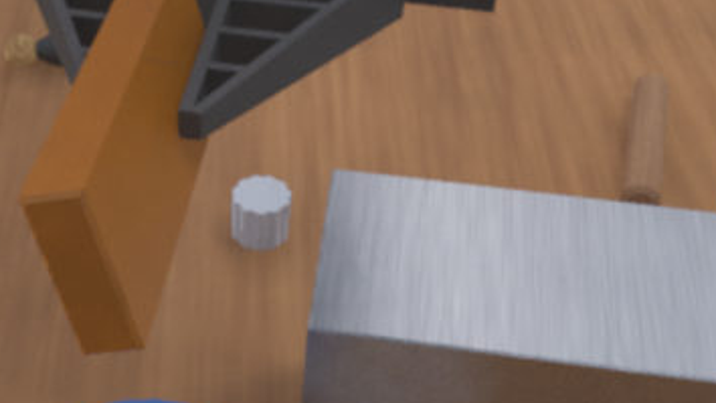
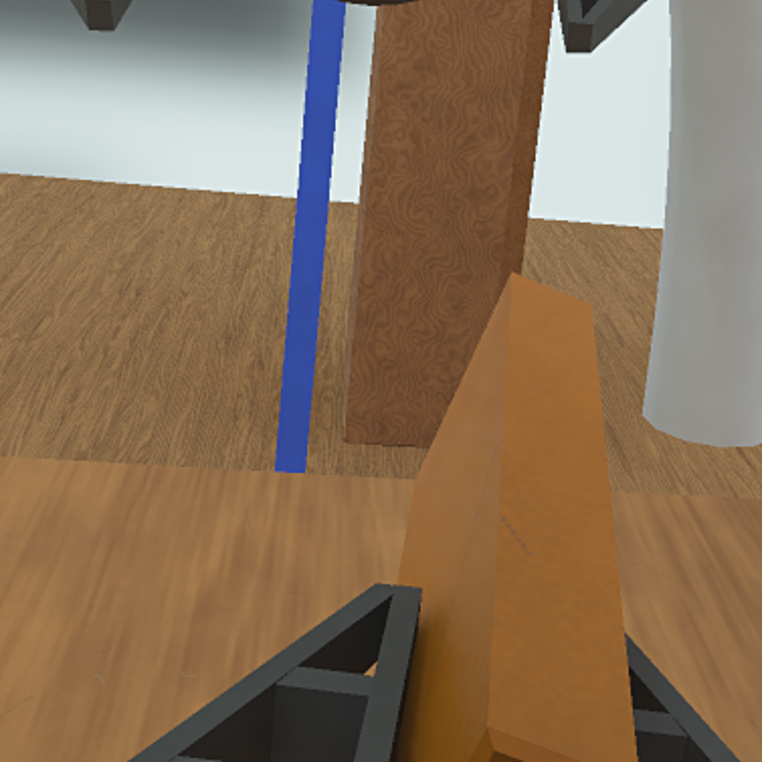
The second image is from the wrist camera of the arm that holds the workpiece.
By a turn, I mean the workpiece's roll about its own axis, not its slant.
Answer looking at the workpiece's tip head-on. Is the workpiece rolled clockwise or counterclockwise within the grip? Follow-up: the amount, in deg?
Counterclockwise, 17 degrees

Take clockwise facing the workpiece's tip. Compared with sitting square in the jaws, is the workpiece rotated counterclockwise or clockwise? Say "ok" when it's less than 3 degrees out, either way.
Counterclockwise

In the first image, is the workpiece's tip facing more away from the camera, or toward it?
Toward
